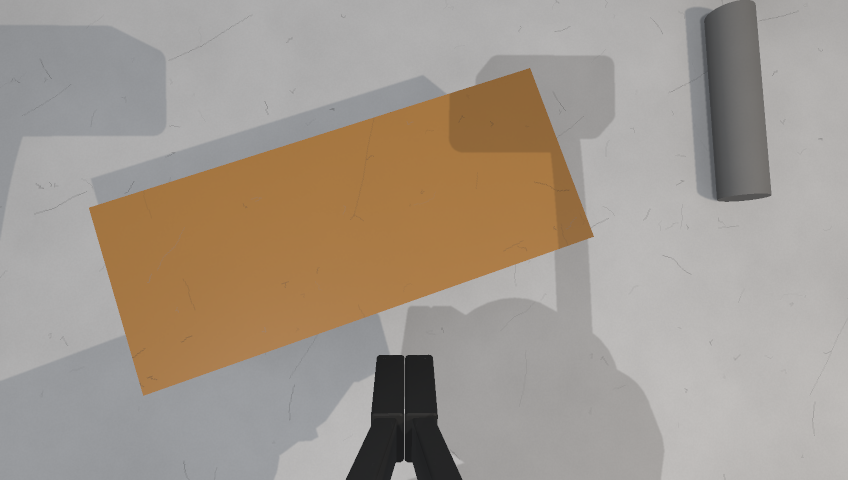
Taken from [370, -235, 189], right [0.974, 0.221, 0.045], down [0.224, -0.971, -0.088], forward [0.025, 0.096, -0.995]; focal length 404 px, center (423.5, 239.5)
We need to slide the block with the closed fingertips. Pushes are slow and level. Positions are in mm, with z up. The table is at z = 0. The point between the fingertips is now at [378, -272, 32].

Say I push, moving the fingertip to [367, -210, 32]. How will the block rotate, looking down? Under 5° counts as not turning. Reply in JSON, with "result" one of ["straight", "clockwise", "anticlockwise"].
{"result": "anticlockwise"}

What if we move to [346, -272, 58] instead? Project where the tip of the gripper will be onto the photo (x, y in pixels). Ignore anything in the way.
[303, 375]

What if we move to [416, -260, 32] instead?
[507, 364]
